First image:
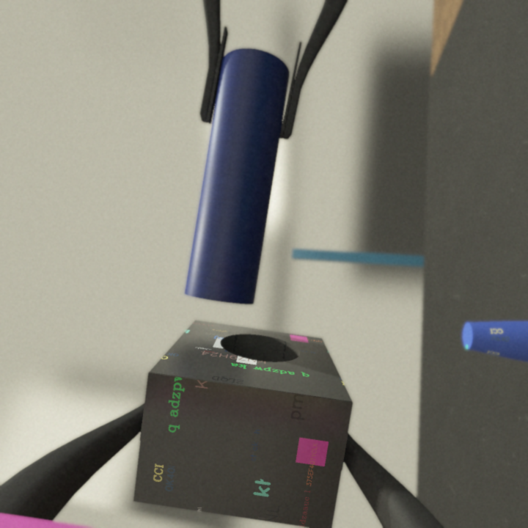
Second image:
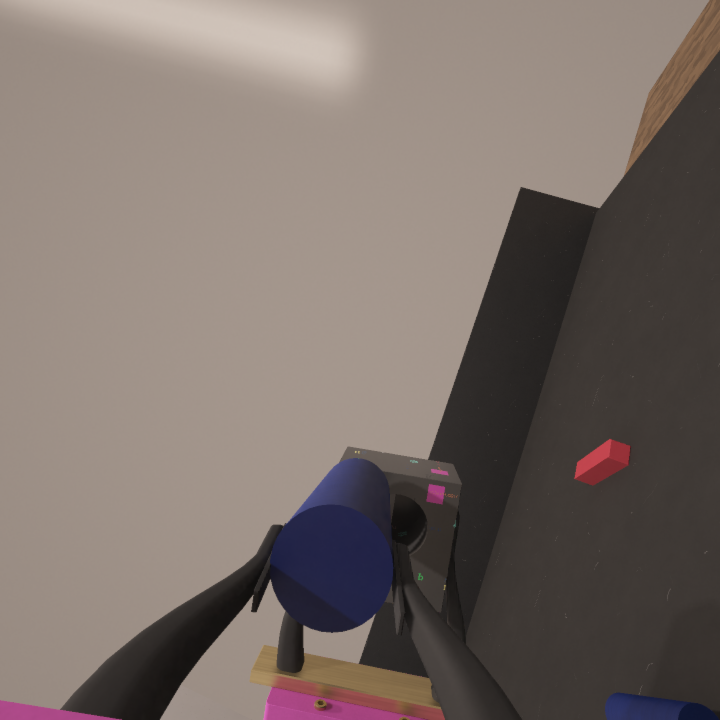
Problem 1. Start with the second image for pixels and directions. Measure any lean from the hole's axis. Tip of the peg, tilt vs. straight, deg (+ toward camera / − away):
-7°
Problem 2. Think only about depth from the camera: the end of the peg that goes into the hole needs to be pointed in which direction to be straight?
Toward the camera
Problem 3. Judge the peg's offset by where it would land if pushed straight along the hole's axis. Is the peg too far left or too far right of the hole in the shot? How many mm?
Left, 16.5 mm
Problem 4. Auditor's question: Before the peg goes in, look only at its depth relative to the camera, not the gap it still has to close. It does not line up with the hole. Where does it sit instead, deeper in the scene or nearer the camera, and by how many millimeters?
Nearer the camera, 14.1 mm
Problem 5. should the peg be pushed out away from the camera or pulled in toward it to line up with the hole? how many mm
pushed out away from the camera, 14.1 mm
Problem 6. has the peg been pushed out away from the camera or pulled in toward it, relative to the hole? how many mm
pulled in toward the camera, 14.1 mm
